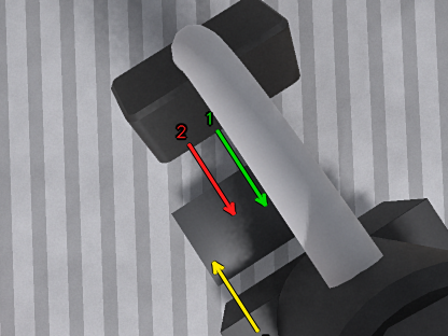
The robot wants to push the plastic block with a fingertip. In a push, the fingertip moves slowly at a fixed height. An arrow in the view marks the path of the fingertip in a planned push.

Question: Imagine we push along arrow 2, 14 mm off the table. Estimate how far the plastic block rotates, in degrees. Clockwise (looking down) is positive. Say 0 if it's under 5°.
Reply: 0
